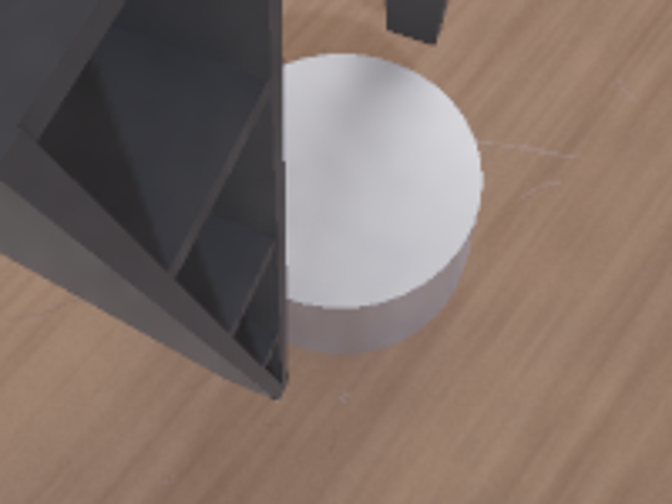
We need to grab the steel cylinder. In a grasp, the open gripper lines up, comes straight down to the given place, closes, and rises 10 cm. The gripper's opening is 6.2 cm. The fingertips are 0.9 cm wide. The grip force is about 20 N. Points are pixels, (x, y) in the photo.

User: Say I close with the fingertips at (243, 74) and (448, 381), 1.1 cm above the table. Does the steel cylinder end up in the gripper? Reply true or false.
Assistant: true
